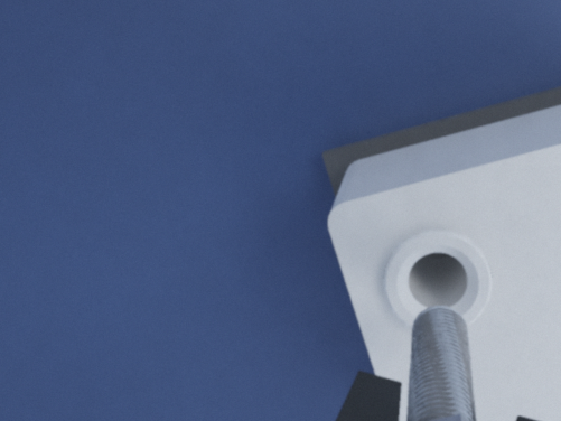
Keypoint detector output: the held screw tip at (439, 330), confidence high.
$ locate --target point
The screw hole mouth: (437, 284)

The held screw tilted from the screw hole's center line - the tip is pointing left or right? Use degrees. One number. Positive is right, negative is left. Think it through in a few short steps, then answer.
Tip at (439, 330)
20 mm back along its center line: (440, 390)
If it were straight, that would be at (440, 390)
The difference has a component of 0.1 px right
At about 8.27 px/mm, that's 0.1 / 8.27 = 0.0 mm
Its rear end leans asin(0.0 / 20) = 0° that way
=> 0

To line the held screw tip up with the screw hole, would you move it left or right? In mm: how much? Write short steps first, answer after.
Tip at (439, 330), screw hole at (437, 284)
Gap along the axis ≈ 12.6 mm
Pushed straight in, it lands at (439, 300)
Its miss has a component of 1.3 px right
Scale that way ≈ 6.64 px/mm
Offset = 1.3 / 6.64 = 0.2 mm
=> Left, 0.2 mm

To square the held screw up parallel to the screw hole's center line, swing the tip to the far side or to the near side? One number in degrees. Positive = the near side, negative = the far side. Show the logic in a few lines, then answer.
Tip at (439, 330)
20 mm back along its center line: (440, 390)
If it were straight, that would be at (440, 390)
The difference has a component of 0.1 px to the far side
At about 7.53 px/mm, that's 0.1 / 7.53 = 0.0 mm
Its rear end leans asin(0.0 / 20) = 0° that way
=> 0

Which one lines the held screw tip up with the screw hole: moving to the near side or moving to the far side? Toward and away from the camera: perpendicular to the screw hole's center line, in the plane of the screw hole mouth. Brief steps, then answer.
Tip at (439, 330), screw hole at (437, 284)
Gap along the axis ≈ 12.6 mm
Pushed straight in, it lands at (439, 300)
Its miss has a component of 16.3 px to the far side
Scale that way ≈ 6.32 px/mm
Offset = 16.3 / 6.32 = 2.6 mm
=> Near side
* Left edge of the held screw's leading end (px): (412, 331)
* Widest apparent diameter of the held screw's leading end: 55 px
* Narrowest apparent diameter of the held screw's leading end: 51 px
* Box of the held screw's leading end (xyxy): [412, 305, 467, 356]
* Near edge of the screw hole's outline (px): (437, 255)
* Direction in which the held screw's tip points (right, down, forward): [-0.02, -0.41, 0.91]
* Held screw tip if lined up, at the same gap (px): (438, 313)
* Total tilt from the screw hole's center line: 0 degrees
